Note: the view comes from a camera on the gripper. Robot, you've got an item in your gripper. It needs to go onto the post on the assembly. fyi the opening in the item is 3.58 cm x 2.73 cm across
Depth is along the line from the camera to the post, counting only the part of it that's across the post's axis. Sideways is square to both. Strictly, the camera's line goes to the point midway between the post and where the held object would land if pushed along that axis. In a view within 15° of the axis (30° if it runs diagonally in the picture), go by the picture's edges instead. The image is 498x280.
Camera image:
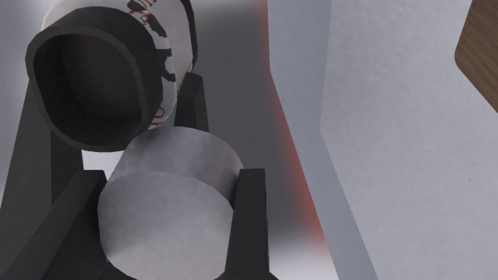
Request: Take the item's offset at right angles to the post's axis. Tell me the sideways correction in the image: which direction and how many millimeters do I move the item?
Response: Left, 30.2 mm
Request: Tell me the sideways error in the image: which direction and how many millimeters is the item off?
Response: Right, 30.2 mm
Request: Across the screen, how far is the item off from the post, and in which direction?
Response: 30.2 mm to the right
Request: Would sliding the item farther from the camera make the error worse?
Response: Yes
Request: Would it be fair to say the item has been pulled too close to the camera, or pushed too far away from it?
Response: pushed
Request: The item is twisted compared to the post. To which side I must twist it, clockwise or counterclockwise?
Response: Counterclockwise
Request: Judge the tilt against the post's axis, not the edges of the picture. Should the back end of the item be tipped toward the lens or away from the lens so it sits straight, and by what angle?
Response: Toward the lens, 2.9°
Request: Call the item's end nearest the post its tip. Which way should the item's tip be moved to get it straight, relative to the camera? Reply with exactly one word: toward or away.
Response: away
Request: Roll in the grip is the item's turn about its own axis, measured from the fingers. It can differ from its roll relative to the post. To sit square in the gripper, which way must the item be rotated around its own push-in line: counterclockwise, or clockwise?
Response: It must be rotated counterclockwise, by 10.1 degrees.
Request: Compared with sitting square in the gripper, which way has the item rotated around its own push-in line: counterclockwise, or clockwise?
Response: It has rotated clockwise, by 10.1 degrees.
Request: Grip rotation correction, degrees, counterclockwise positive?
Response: +10.1°
